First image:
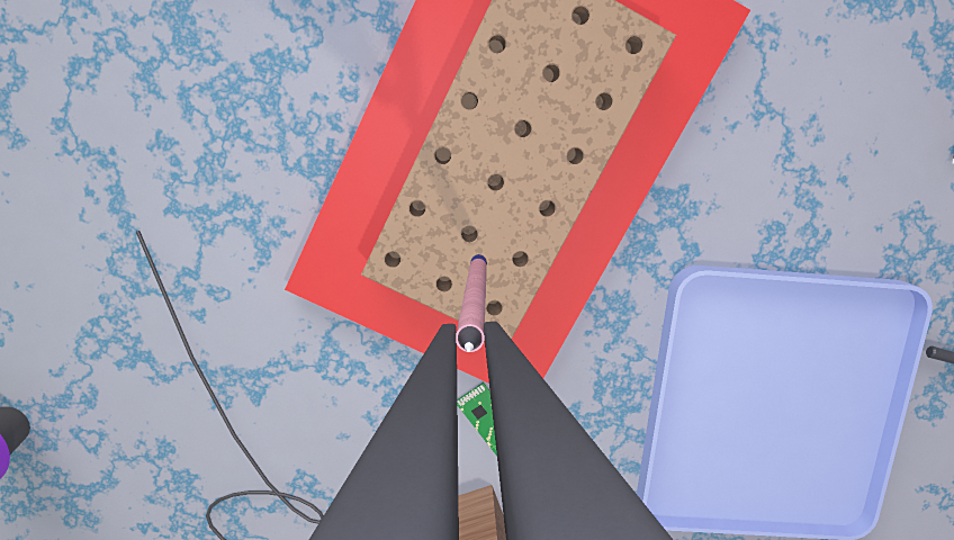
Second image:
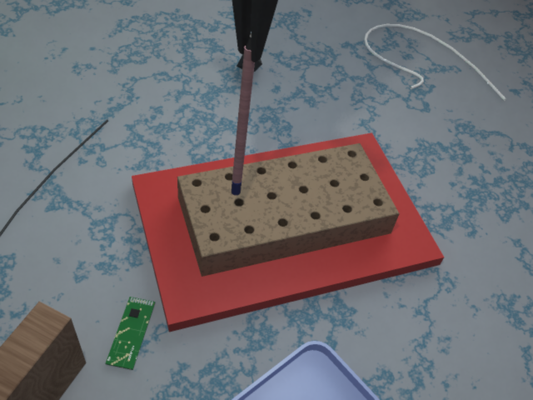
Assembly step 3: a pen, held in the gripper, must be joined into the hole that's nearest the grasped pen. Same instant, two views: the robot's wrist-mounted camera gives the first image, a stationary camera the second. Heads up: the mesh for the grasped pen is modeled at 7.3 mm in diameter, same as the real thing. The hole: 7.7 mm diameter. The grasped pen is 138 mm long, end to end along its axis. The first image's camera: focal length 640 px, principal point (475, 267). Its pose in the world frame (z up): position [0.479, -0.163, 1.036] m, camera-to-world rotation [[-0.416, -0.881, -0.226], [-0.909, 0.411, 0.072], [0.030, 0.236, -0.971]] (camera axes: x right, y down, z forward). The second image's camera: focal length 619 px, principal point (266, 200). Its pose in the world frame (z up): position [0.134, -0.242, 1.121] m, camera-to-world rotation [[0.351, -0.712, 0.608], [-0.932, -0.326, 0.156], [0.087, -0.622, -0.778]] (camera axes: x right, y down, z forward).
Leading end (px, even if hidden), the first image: (478, 262)
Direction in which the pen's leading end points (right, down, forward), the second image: [-0.11, 0.69, 0.72]
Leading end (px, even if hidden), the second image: (235, 192)
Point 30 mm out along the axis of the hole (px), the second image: (241, 177)
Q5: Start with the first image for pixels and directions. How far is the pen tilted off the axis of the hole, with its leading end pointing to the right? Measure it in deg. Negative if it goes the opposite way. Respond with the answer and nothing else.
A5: +3
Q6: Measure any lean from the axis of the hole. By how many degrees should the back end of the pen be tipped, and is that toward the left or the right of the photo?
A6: 3°, toward the right.
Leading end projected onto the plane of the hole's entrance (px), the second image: (234, 210)
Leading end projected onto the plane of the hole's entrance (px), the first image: (477, 251)
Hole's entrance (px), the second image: (239, 202)
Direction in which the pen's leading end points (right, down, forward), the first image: [0.02, -0.16, 0.99]
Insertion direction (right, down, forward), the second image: [-0.09, 0.62, 0.78]
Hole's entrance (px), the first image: (469, 234)
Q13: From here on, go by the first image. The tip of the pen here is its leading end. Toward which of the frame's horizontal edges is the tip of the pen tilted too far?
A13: Toward the bottom edge
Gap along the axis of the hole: 22 mm
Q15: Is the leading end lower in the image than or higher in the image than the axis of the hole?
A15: Lower
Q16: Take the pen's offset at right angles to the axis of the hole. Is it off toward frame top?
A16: No
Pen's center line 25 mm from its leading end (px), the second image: (238, 169)
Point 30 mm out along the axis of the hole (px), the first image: (470, 247)
